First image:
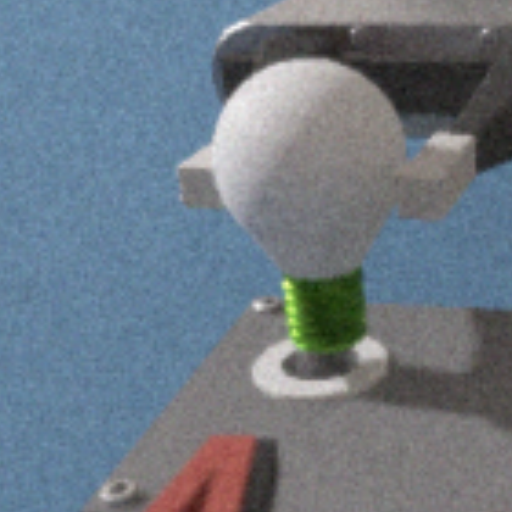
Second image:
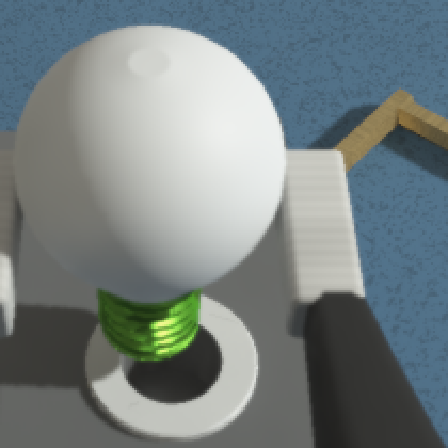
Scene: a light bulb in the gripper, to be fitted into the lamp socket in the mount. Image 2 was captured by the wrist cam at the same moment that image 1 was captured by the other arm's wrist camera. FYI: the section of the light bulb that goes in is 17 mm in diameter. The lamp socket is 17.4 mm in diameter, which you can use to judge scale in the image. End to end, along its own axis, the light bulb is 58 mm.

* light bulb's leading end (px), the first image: (329, 336)
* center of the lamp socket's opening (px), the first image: (320, 361)
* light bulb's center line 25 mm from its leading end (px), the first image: (317, 225)
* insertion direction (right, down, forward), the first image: [0.06, 0.90, 0.44]
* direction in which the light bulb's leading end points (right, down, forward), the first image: [0.06, 0.90, 0.44]
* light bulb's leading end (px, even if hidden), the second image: (149, 320)
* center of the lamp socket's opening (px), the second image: (171, 359)
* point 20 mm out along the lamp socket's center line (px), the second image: (173, 289)
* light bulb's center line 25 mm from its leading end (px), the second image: (149, 225)
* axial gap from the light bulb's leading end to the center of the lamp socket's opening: 8 mm
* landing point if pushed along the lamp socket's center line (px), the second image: (149, 345)
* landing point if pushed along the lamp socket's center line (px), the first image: (332, 368)
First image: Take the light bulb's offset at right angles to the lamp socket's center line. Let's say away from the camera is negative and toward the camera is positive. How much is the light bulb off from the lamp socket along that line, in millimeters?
+4 mm
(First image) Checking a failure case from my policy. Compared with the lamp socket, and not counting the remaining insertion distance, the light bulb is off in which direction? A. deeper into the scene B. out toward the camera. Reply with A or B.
B
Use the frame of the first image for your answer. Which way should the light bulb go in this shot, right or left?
It should go left.
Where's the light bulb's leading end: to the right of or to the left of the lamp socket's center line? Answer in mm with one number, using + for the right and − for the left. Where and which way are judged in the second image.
-4
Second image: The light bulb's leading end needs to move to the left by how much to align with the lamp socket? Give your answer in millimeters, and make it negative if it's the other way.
-4
